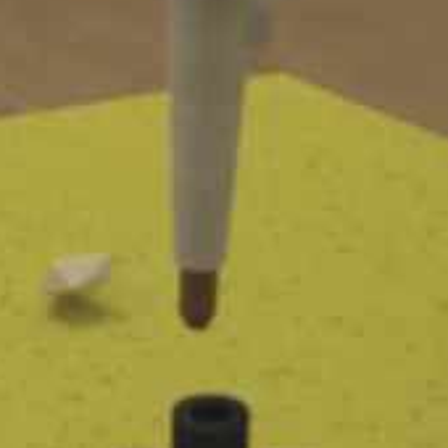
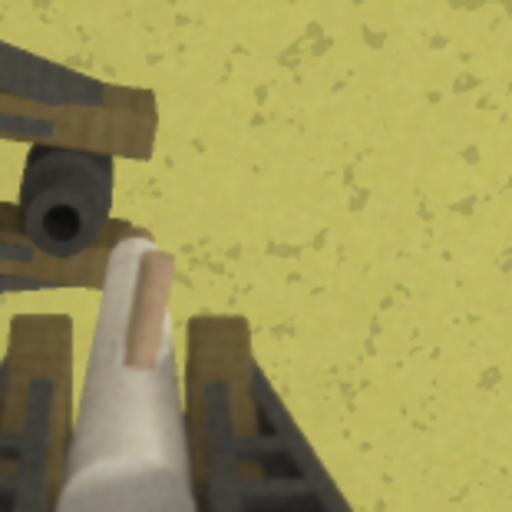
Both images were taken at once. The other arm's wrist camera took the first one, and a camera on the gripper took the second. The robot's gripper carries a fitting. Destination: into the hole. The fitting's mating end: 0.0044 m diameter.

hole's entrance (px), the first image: [210, 412]
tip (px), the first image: [196, 325]
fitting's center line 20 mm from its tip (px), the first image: [204, 154]
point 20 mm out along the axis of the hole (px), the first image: [211, 243]
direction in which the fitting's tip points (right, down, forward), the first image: [-0.05, 0.81, 0.58]
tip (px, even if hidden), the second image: [136, 237]
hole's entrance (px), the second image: [62, 222]
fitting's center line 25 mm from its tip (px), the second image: [133, 320]
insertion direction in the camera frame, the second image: [0.03, -0.45, 0.89]
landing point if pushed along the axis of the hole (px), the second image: [137, 221]
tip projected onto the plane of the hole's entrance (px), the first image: [196, 374]
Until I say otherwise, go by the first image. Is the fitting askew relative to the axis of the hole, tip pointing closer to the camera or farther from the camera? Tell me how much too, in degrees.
0 deg
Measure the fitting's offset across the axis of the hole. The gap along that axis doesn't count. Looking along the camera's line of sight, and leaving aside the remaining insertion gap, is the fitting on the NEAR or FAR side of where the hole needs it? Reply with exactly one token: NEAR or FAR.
FAR
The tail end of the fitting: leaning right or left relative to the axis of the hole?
right
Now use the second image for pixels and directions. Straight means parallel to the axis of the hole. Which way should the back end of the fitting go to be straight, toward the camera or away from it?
Toward the camera, by 2°.
